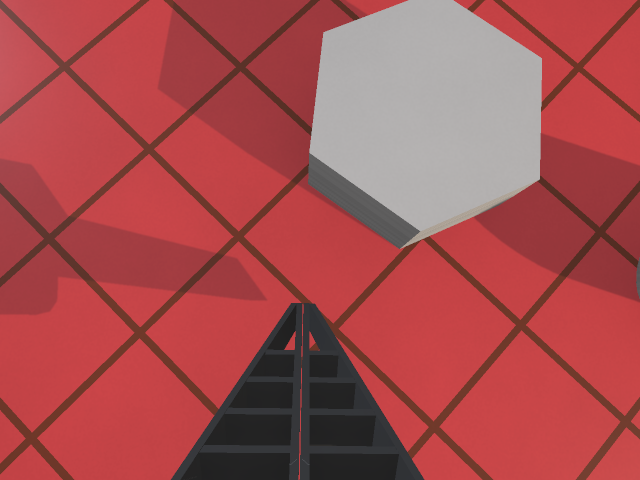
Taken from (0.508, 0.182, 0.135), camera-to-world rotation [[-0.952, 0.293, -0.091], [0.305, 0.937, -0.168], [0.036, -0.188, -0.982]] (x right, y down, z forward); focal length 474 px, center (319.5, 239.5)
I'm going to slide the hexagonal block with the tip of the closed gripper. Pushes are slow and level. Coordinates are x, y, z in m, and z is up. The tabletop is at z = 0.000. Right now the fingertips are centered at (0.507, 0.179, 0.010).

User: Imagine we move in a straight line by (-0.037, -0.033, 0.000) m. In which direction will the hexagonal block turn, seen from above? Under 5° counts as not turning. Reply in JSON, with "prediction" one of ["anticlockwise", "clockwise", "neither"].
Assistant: {"prediction": "neither"}
